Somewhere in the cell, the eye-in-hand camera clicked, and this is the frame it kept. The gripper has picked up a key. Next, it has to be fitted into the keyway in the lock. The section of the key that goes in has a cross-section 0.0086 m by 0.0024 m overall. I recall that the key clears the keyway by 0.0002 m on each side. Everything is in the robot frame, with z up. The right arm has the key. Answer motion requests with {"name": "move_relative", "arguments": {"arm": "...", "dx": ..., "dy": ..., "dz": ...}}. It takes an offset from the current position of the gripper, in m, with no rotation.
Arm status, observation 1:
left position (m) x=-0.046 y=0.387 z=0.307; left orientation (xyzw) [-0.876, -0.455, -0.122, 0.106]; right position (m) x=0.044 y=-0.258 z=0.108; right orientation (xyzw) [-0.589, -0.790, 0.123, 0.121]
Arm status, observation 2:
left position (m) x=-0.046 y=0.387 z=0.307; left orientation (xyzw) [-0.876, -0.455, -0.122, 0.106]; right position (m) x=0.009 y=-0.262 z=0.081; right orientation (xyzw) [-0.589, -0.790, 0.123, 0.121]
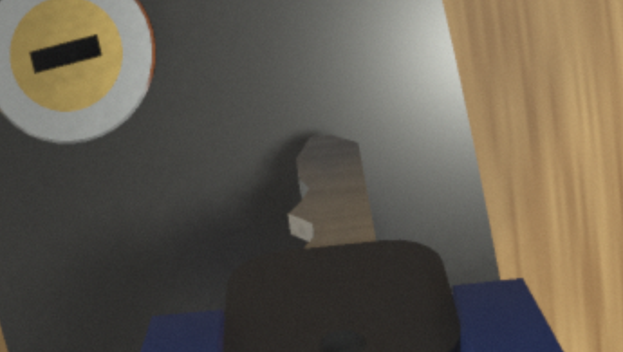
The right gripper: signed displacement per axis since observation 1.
x=-0.035 y=-0.004 z=-0.027
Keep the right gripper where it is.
{"name": "move_relative", "arguments": {"arm": "right", "dx": 0.000, "dy": 0.000, "dz": 0.000}}
